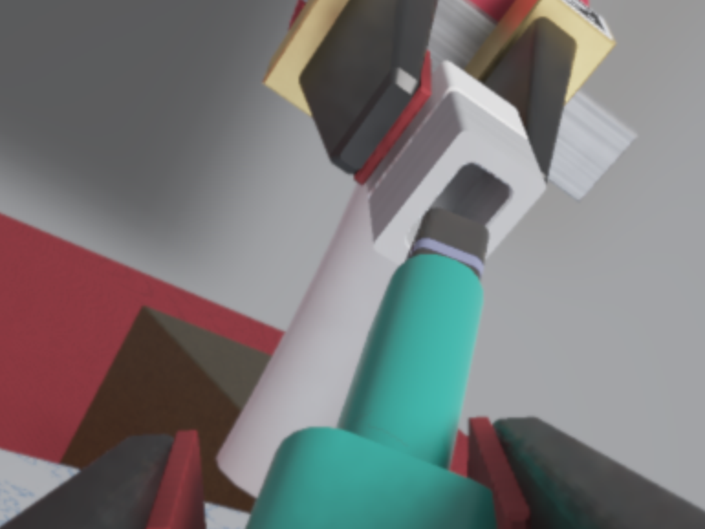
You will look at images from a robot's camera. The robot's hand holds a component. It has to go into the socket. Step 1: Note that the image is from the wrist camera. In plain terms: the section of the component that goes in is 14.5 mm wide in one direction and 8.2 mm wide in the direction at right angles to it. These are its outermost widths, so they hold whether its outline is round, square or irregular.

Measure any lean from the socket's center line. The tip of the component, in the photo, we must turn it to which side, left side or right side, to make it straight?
left
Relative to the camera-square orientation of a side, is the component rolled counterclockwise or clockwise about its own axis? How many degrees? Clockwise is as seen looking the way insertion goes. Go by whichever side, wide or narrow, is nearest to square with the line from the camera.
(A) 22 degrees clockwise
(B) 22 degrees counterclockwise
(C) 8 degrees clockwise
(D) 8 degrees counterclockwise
C
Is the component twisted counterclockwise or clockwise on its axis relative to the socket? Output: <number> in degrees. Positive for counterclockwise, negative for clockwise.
17
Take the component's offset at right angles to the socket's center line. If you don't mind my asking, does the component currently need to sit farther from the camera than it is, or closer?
farther
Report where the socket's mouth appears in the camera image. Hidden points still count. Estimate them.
(458, 217)
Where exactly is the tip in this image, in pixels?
(439, 264)
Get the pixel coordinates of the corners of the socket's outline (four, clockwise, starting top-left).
(468, 159), (515, 191), (448, 270), (402, 241)
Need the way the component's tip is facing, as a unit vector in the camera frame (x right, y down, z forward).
[0.22, -0.63, 0.74]
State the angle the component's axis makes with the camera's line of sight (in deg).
29 degrees
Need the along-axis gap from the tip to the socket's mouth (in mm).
22.9 mm
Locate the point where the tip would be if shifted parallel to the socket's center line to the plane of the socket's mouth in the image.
(422, 180)
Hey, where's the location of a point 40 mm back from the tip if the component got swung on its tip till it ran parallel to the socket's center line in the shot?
(483, 478)
